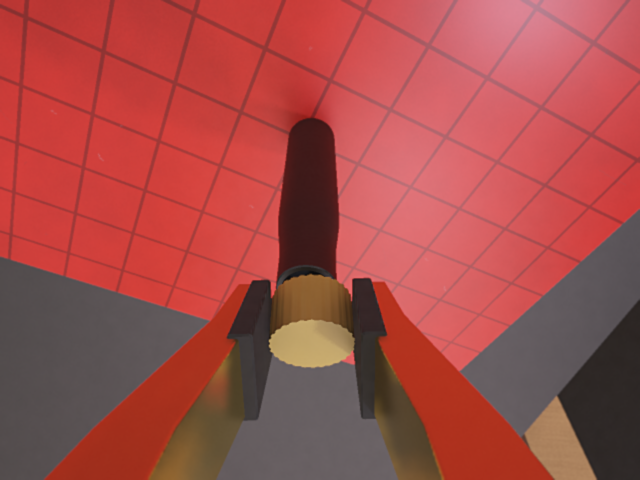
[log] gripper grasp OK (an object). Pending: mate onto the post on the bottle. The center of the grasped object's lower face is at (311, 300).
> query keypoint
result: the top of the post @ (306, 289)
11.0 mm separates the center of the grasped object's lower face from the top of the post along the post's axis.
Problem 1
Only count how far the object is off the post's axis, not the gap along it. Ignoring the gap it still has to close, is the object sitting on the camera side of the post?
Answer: Yes
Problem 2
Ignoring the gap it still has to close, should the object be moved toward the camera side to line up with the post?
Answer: No
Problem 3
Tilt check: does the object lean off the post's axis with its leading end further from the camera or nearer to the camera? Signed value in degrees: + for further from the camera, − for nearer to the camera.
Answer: -7
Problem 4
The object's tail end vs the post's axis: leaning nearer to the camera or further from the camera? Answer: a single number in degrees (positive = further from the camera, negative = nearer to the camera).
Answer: +7
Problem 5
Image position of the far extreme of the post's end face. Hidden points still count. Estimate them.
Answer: (306, 309)
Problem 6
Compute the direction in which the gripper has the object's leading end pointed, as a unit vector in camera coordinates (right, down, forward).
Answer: [-0.01, -0.70, 0.71]
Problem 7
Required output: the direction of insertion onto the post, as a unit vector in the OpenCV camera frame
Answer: [0.00, -0.61, 0.79]
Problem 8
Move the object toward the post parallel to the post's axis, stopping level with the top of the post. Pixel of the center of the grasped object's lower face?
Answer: (312, 278)
